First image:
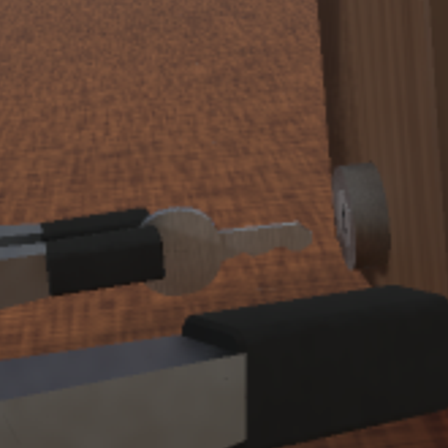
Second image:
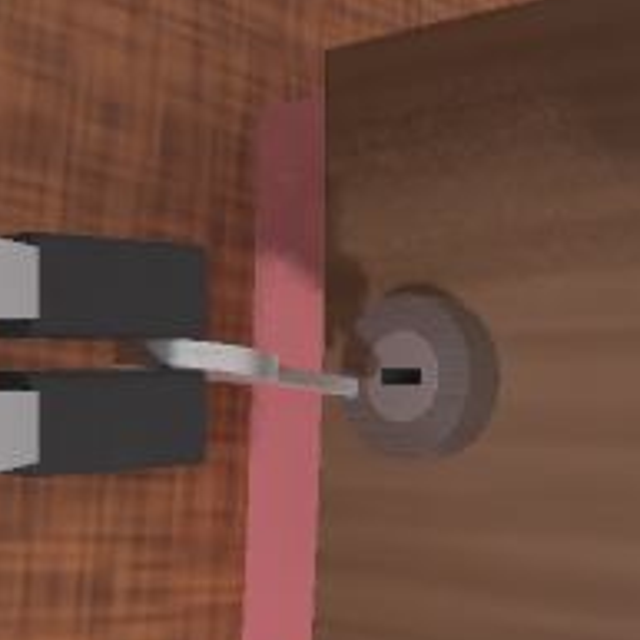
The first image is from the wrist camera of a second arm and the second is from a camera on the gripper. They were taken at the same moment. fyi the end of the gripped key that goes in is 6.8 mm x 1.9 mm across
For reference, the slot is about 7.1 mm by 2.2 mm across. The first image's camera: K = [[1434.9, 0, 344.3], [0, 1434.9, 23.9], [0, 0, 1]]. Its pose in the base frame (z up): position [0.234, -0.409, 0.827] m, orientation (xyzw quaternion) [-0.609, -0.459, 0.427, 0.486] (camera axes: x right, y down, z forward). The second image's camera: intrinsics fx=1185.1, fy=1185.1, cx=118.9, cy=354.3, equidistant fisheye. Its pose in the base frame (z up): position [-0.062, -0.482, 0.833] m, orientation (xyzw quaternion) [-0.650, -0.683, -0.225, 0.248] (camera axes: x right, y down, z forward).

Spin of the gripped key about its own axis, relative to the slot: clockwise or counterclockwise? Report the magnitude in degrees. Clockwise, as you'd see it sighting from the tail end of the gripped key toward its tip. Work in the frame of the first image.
Clockwise, 1°

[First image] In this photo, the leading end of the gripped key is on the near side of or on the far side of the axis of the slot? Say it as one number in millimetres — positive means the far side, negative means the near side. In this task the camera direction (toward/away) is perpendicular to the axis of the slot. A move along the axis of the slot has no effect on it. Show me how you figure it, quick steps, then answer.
The first image: tip at (311, 236), slot at (343, 218)
The second image: tip at (351, 388), slot at (401, 376)
Let g be the gap along the axis, d the offset away from the first image's camera, and s the offset downward in the first image
s ≈ 3.0 mm
In the first image it looks 7.5 mm out along the axis: 0.98 g + 0.18 d = 7.5
In the second image it looks 2.1 mm across the axis (down is positive): -0.93 d + 0.36 s = 2.1
Solving: g = 7.9 mm, d = -1.1 mm
Answer: -1.1

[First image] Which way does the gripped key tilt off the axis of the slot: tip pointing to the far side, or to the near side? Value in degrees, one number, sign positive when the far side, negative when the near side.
-4
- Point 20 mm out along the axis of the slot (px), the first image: (255, 230)
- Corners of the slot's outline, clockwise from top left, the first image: (341, 201), (343, 204), (346, 235), (344, 232)
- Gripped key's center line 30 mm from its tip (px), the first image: (174, 251)
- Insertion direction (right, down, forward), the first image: [0.97, -0.11, 0.20]
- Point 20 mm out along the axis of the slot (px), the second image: (306, 369)
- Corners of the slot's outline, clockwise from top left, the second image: (381, 368), (421, 368), (421, 384), (381, 384)
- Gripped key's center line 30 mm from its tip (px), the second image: (191, 360)
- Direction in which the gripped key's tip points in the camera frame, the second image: [0.77, 0.13, 0.63]
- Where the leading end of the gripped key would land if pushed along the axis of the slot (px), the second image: (387, 390)
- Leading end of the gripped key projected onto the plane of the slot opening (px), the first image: (346, 231)
